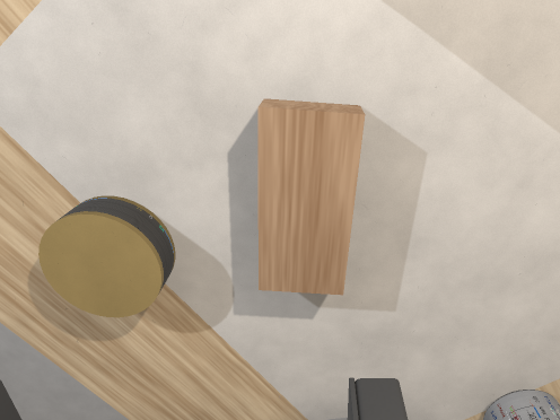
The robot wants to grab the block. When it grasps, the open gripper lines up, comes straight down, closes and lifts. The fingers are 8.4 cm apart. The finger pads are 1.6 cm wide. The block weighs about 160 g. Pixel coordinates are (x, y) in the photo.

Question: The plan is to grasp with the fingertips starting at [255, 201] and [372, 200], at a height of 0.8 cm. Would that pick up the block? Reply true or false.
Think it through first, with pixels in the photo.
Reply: Way in: clear.
The fingers overlap it by 2.5 cm from their tips.
Width at the pads: 6.3 cm
Once gripped, the pads press on it head-on.
Weight: about 160 g
Center of mass: [306, 203], 0.2 cm horizontally from the middle of where it's gripped
The pads can hold that.
Answer: true
